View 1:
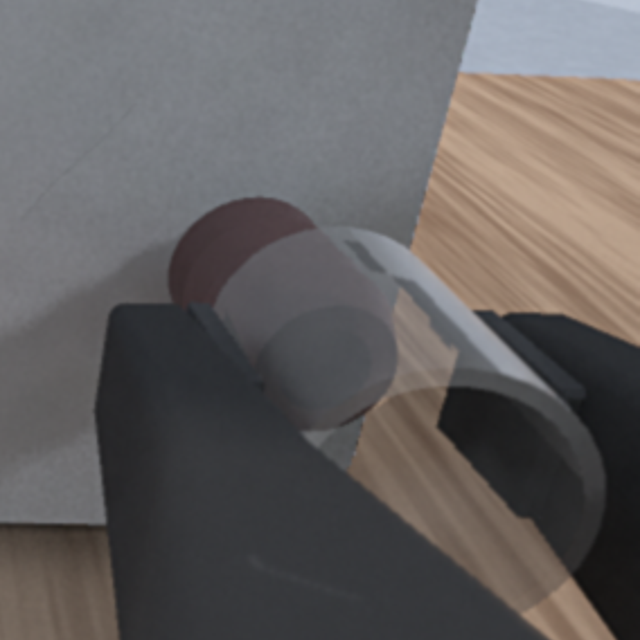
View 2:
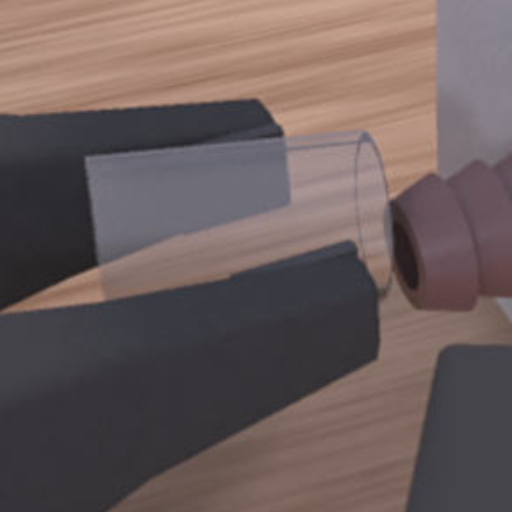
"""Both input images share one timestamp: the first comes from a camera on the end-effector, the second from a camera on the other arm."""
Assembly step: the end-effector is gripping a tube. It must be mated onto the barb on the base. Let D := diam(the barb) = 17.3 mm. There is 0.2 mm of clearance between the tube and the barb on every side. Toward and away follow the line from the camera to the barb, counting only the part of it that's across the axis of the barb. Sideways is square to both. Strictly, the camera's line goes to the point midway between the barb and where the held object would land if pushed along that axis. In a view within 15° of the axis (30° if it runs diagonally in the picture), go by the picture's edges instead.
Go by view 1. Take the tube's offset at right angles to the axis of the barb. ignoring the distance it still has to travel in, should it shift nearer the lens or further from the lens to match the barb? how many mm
further from the lens, 5.4 mm
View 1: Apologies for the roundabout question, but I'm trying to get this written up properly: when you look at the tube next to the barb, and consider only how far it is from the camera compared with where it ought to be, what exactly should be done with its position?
Move it farther from the camera
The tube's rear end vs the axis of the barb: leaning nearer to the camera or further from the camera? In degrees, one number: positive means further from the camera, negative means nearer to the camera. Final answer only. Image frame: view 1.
-10
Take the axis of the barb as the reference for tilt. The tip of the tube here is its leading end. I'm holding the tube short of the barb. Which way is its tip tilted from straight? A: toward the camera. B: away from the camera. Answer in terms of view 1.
B
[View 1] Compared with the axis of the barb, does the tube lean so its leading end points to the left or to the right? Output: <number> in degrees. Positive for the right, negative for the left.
3
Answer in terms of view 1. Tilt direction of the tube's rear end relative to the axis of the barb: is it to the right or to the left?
Left
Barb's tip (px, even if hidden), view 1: (325, 370)
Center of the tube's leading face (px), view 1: (323, 334)
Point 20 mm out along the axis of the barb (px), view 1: (419, 489)
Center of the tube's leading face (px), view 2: (373, 216)
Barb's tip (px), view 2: (404, 256)
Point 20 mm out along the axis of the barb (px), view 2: (245, 303)
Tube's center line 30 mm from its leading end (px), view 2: (114, 245)
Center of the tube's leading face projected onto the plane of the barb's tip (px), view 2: (395, 210)
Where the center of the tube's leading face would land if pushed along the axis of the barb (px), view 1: (311, 320)
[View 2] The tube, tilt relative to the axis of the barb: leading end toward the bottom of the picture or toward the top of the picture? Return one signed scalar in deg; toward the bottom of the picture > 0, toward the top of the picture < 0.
10
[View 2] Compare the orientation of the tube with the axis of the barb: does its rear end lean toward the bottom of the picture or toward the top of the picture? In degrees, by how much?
Up, 10°
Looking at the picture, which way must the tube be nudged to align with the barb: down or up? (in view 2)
Down
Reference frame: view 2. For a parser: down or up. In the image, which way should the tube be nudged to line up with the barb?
down
